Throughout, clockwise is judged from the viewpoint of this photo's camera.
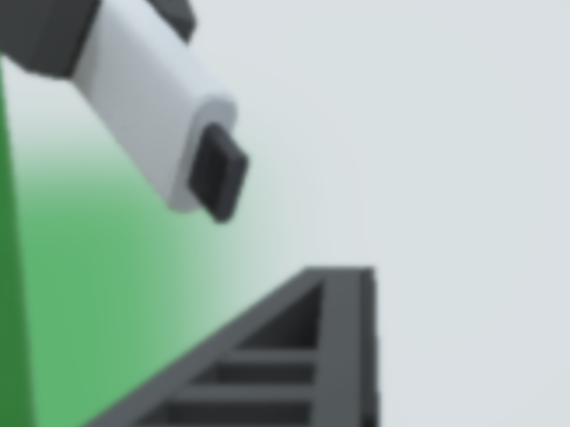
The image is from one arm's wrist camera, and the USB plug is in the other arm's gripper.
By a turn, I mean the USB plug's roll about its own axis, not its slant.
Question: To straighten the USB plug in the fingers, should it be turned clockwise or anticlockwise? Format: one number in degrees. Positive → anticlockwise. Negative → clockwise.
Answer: -8
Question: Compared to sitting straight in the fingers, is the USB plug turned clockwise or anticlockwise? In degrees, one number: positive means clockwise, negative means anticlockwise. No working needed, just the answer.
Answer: -8
